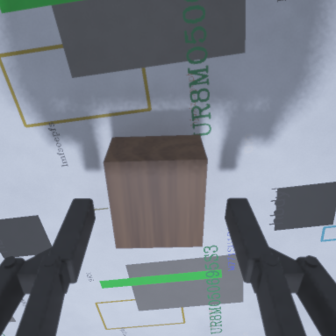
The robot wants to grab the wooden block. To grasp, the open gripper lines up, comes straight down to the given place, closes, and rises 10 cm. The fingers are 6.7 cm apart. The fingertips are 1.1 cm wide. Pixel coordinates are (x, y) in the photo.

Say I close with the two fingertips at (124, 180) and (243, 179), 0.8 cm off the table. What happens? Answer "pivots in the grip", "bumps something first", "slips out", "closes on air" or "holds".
bumps something first
